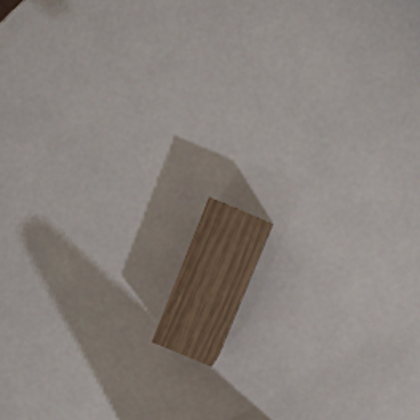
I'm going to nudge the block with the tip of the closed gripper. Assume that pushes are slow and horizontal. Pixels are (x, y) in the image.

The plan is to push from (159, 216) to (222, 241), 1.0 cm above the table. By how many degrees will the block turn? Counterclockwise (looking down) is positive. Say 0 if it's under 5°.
-28

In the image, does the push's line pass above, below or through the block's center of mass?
Above it

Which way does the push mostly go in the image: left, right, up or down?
right
